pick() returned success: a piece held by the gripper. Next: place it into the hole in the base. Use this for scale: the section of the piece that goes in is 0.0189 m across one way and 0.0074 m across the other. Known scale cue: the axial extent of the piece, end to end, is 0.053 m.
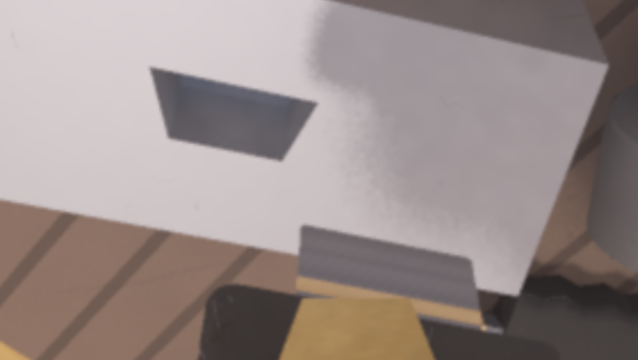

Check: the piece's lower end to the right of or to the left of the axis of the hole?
right
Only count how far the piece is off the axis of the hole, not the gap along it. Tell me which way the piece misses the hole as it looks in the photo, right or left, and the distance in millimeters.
Right, 18.4 millimeters
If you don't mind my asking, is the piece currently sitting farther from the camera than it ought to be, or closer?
farther
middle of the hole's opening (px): (230, 118)
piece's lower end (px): (379, 268)
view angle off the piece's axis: 33.9 degrees
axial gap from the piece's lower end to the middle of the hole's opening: 29.2 mm
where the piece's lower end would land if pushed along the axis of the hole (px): (374, 138)
